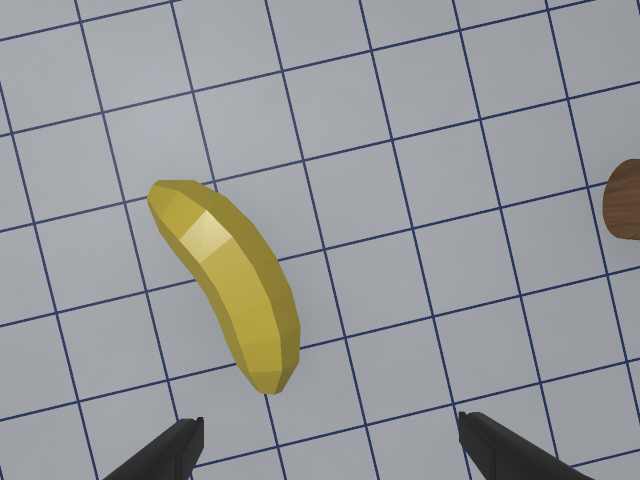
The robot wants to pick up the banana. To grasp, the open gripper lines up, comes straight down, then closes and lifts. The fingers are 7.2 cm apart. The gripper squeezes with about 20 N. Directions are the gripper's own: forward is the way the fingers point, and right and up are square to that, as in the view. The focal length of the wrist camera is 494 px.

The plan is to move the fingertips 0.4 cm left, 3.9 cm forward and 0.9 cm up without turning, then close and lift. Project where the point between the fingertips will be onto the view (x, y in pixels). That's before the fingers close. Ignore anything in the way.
(314, 362)

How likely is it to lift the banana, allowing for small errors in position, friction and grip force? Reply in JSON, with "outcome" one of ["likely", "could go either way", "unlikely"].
{"outcome": "unlikely"}
